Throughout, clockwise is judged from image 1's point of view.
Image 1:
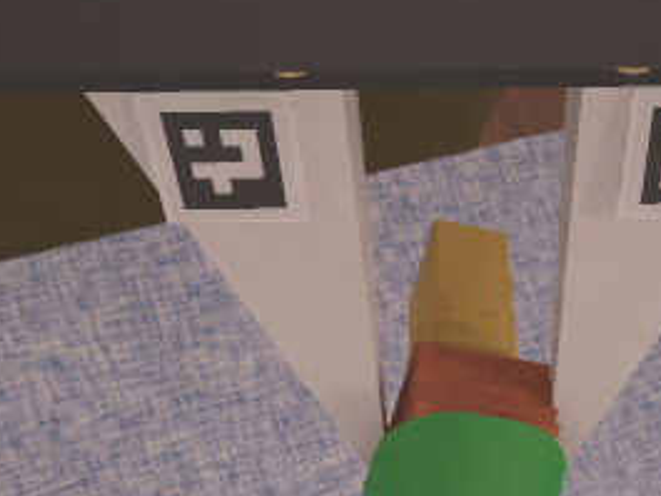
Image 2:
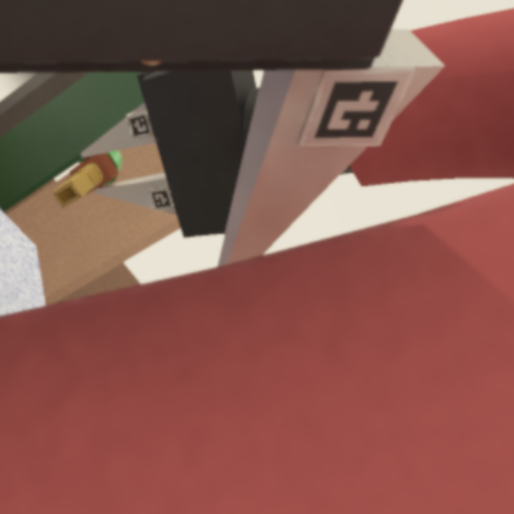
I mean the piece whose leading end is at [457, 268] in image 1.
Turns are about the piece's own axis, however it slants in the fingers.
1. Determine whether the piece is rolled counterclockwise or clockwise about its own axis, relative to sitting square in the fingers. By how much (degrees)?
16.1° clockwise
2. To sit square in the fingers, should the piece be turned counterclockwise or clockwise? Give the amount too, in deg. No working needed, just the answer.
16.1° counterclockwise
